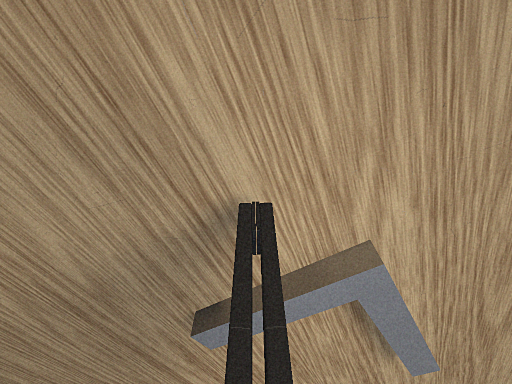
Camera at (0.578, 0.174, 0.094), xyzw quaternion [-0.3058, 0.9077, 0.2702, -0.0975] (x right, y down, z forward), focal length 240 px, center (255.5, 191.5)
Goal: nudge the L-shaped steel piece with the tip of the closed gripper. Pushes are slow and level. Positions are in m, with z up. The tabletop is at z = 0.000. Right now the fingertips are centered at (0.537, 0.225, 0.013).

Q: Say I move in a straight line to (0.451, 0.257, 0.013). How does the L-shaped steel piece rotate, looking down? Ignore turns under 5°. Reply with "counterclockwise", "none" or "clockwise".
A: none

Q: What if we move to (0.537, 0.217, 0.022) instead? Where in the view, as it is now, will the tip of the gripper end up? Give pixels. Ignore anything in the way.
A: (270, 214)

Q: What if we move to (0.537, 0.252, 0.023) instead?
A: (219, 266)
